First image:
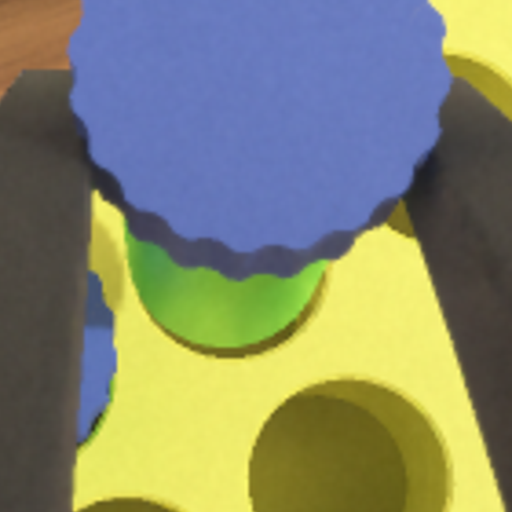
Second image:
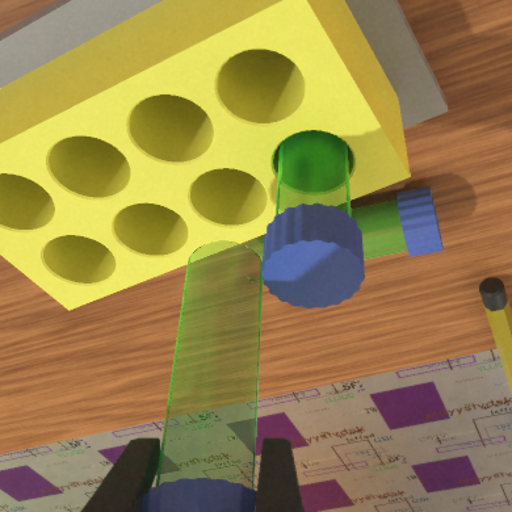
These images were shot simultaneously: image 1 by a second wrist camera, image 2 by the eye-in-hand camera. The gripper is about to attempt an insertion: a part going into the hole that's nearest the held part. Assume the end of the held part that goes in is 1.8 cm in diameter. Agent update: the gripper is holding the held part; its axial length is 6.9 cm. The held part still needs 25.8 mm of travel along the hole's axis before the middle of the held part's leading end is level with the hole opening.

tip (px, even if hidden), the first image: [223, 251]
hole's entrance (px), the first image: [229, 259]
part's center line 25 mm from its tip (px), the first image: [233, 201]
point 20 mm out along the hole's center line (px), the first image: [239, 233]
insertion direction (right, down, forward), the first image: [0.00, 0.20, 0.98]
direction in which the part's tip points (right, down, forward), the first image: [0.02, 0.23, 0.97]
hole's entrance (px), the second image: [228, 199]
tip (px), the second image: [225, 263]
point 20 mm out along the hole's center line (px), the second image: [221, 253]
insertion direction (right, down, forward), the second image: [-0.01, -0.67, 0.74]
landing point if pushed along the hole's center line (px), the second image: [234, 192]
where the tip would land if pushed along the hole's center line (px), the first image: [211, 283]

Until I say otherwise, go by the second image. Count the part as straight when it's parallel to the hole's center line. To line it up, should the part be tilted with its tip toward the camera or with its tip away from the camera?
Tilt it 2° with its tip away from the camera.

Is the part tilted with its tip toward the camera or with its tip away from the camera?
It's tilted 2° with its tip toward the camera.

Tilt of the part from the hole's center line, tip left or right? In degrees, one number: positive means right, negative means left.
-1

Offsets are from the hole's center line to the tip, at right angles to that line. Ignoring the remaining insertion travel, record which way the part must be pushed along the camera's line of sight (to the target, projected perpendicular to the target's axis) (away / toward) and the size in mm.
Away, 3 mm

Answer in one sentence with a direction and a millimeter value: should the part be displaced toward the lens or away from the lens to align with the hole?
It should be displaced 3 mm away from the lens.

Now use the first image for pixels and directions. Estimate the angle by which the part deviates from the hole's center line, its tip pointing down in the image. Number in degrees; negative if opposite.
2

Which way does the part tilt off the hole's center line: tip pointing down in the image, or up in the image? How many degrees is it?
2 deg down
